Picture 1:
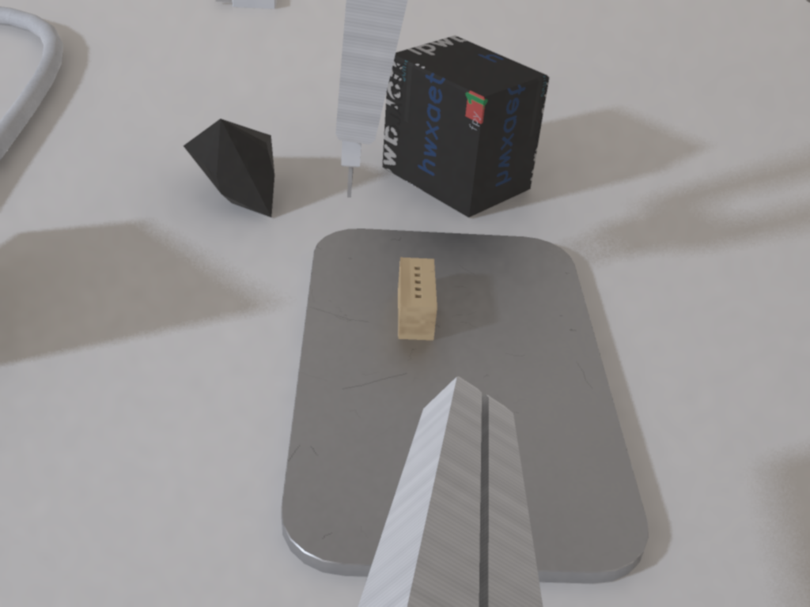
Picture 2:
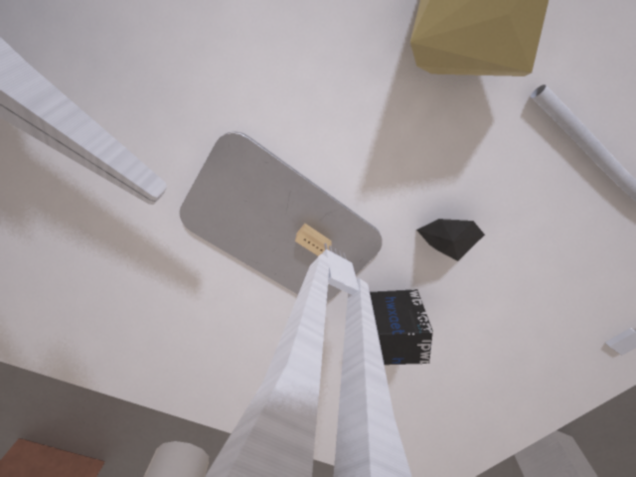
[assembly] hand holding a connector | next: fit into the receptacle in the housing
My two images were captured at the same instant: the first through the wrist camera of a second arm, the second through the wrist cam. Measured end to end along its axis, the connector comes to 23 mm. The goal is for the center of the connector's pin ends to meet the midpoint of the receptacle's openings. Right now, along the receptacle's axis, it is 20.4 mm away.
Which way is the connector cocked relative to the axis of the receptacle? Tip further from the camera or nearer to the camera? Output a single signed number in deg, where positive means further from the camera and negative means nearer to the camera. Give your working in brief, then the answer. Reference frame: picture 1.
Tip at (349, 188)
10 mm back along its center line: (352, 139)
If it were straight, that would be at (351, 142)
The difference has a component of 4.2 px further from the camera
At about 2.39 px/mm, that's 4.2 / 2.39 = 1.8 mm
Its back end leans asin(1.8 / 10) = 10° that way, so its tip points nearer to the camera
Final answer: -10
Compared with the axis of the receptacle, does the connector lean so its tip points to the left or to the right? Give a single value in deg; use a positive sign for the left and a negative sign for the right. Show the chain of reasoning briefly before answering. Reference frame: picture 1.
Tip at (349, 188)
10 mm back along its center line: (352, 139)
If it were straight, that would be at (351, 142)
The difference has a component of 0.4 px to the right
At about 5.2 px/mm, that's 0.4 / 5.2 = 0.1 mm
Its back end leans asin(0.1 / 10) = 1° that way, so its tip points to the left
Final answer: 1
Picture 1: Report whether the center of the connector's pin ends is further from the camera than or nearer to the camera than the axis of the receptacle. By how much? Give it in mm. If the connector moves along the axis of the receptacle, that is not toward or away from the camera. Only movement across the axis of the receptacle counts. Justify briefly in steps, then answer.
Picture 1: tip at (349, 188), receptacle at (418, 281)
Picture 2: tip at (334, 248), receptacle at (313, 245)
Let g be the gap along the axis, d the offset away from picture 1's camera, and s the offset to the right in picture 1
s ≈ -15.1 mm
In picture 1 it looks 17.2 mm out along the axis: 0.82 g + 0.58 d + 0.03 s = 17.2
In picture 2 it looks 9.4 mm across the axis (right is positive): 0.85 d - 0.52 s = 9.4
Solving: g = 20.2 mm, d = 1.8 mm
Final answer: Further, 1.8 mm
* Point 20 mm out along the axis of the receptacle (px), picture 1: (425, 199)
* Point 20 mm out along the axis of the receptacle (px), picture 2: (310, 268)
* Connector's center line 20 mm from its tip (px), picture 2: (341, 281)
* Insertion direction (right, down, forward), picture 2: [0.05, -0.50, 0.87]
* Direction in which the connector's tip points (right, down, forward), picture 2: [-0.09, -0.59, 0.80]
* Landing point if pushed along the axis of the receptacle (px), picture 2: (334, 227)
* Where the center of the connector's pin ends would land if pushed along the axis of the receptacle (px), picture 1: (347, 272)
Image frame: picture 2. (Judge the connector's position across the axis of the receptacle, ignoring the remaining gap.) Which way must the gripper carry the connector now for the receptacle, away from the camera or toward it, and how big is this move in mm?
Away from the camera, 11.3 mm.
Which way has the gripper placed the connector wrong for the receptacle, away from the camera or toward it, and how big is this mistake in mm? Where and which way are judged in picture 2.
Toward the camera, 11.3 mm.
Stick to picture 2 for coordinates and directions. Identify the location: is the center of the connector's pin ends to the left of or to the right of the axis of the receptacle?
Right
